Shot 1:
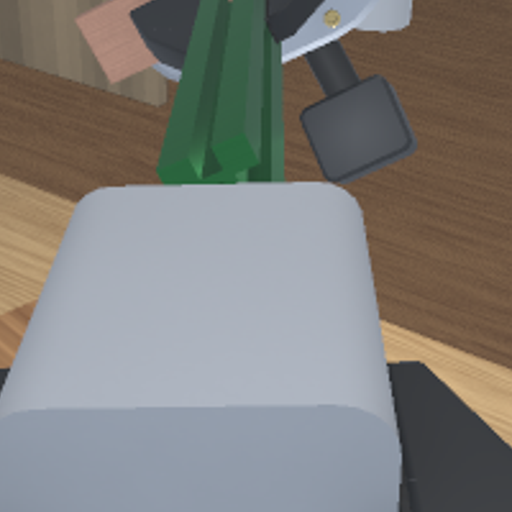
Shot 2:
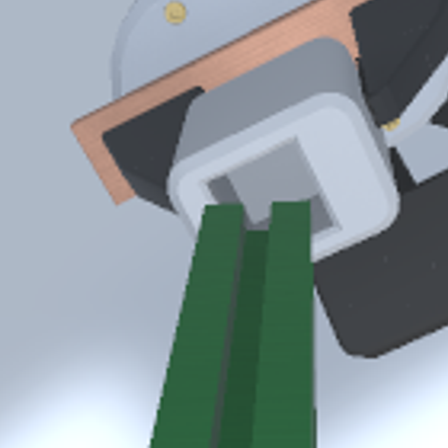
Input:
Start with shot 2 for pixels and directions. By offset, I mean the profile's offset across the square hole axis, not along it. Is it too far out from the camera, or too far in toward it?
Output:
Too far in toward the camera, 3.6 mm.
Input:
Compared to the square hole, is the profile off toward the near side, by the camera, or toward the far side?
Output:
Toward the near side, 3.6 mm.
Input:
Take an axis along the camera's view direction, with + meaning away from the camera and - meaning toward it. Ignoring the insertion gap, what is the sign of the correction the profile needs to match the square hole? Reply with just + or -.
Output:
+
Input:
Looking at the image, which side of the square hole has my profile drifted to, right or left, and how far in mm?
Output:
Left, 1.1 mm
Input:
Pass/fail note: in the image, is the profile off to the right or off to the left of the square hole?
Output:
Off to the left
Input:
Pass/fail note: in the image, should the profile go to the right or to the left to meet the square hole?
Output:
To the right
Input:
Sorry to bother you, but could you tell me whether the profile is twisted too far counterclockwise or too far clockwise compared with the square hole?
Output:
Clockwise
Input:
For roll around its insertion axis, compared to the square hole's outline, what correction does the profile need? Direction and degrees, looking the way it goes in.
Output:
Counterclockwise 23°
